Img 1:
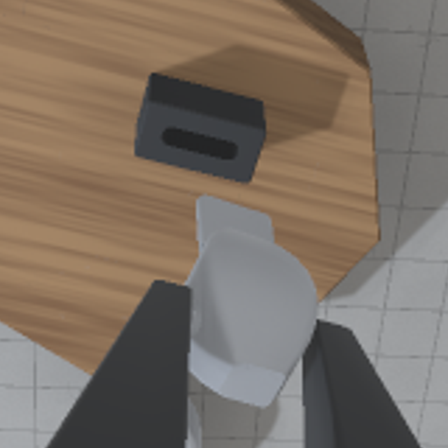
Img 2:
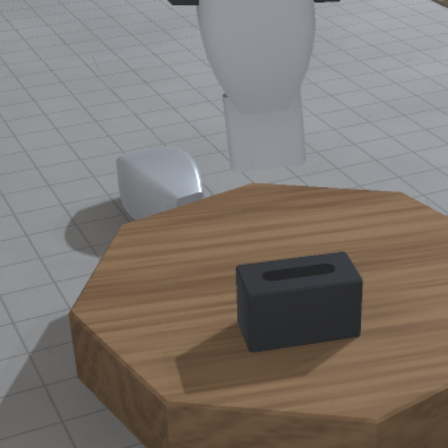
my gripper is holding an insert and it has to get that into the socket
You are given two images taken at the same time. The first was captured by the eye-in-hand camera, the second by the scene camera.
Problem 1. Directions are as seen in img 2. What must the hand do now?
Tilt the insert's rear end 4° right and 4° to the near side, pivoting on its tip. Twist it 7° counterclockwise, as seen from its rear end. Shift the insert 6.3 mm right and 1.9 mm to the far side. Then guide it straight in.
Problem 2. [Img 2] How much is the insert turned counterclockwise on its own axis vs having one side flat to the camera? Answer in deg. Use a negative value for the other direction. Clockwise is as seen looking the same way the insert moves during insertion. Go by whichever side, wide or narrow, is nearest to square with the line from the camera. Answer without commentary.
4
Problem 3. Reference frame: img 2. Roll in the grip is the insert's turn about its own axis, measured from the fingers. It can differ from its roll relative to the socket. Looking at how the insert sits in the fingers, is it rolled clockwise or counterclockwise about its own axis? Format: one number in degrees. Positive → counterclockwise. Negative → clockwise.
-7
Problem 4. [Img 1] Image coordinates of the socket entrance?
(200, 143)
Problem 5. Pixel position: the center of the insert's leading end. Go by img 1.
(233, 210)
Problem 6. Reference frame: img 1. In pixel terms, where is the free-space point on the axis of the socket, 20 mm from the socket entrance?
(200, 188)
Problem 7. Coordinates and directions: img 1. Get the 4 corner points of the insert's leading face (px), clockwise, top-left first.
(201, 193), (271, 215), (264, 228), (195, 206)
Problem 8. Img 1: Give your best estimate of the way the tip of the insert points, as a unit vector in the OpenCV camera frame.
[-0.07, -0.61, 0.79]
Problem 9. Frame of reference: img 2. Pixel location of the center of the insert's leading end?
(268, 166)
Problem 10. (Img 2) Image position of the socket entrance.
(298, 272)
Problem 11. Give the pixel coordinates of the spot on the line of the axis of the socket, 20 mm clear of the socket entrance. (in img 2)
(299, 190)
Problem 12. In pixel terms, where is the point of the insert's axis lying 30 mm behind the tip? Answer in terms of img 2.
(254, 18)
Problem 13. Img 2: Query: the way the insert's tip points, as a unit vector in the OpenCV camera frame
[0.07, 0.87, 0.49]
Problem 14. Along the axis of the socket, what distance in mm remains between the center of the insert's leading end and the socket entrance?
26.4 mm
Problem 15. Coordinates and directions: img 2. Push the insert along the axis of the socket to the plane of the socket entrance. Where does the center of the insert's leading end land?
(270, 276)
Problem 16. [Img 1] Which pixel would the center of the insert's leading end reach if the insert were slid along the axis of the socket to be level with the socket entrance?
(230, 149)
